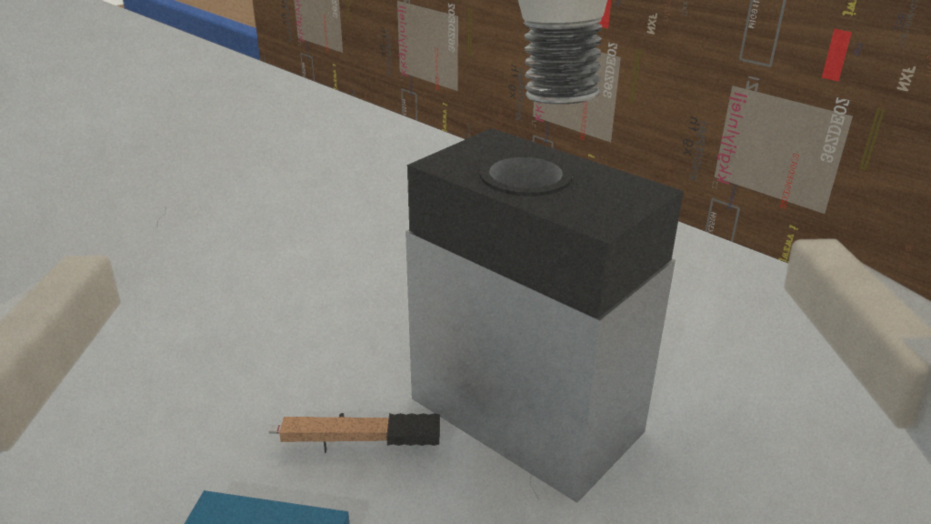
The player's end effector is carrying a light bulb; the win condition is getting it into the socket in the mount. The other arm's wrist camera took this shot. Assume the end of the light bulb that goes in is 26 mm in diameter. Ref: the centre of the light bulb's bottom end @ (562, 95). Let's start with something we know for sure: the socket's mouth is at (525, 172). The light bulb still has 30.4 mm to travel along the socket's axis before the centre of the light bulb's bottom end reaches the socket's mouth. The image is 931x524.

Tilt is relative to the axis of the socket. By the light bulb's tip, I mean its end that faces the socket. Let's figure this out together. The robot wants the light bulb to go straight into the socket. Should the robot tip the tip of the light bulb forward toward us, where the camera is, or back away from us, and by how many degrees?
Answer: Back away from us, 6 degrees.

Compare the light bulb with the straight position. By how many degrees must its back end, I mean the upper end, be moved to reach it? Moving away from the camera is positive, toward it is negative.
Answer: -6°

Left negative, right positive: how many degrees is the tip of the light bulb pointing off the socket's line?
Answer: 4°

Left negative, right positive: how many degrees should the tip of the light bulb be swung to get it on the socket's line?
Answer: -4°
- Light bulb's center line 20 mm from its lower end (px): (562, 35)
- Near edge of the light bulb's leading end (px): (562, 104)
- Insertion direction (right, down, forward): [-0.01, 0.85, 0.52]
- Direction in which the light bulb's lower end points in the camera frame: [0.05, 0.90, 0.43]
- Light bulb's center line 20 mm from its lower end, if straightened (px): (567, 36)
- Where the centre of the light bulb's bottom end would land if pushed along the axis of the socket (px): (556, 176)
